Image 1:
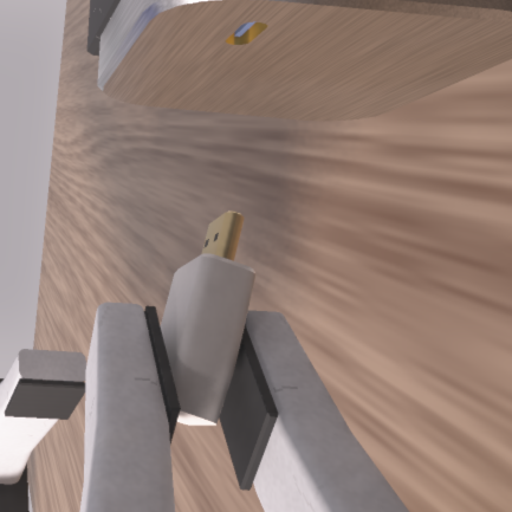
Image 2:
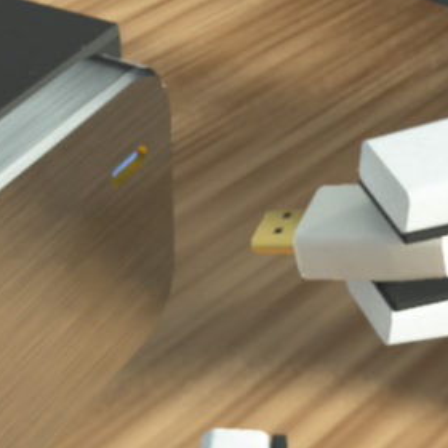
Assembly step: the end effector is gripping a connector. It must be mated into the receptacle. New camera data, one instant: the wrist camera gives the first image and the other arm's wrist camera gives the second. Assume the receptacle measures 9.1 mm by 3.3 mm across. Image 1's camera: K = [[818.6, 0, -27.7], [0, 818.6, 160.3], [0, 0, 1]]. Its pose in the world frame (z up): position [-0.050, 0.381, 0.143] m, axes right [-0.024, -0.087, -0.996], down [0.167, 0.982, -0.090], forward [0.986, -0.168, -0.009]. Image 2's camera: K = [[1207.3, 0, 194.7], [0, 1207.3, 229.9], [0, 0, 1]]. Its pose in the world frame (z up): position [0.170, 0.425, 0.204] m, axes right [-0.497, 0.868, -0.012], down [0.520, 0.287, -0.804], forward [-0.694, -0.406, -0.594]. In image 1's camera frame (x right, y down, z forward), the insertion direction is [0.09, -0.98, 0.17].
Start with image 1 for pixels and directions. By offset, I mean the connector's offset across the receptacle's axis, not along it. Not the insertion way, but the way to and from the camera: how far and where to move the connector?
4.6 mm closer to the camera
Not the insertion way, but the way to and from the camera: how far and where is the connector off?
4.6 mm too far from the camera
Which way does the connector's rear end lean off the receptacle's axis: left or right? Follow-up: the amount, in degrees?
Left, 11 deg
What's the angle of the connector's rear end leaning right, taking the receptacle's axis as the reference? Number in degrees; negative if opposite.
-11
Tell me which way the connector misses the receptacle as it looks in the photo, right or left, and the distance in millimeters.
Left, 1.6 millimeters
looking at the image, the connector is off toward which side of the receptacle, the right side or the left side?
the left side
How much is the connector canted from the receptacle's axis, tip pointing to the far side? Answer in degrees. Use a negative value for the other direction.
13
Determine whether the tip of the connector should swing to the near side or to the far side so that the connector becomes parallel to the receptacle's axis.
Near side
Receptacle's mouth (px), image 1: (245, 34)
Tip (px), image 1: (226, 219)
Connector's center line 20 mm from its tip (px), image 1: (189, 369)
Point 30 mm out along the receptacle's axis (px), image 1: (238, 267)
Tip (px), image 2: (261, 231)
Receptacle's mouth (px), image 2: (129, 166)
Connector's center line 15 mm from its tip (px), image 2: (370, 231)
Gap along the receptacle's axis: 23.6 mm
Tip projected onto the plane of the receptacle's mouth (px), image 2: (110, 182)
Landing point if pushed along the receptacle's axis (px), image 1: (232, 45)
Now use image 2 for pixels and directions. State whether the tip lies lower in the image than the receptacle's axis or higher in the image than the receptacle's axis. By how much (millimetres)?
Lower, 3.0 mm
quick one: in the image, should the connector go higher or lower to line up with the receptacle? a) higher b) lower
a
